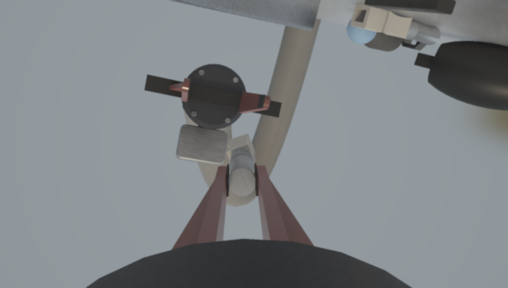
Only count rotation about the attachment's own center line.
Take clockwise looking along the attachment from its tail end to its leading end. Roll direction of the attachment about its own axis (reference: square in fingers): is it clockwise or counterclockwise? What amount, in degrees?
18° counterclockwise
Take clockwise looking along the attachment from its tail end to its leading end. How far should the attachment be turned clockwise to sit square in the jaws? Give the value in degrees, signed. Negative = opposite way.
+18
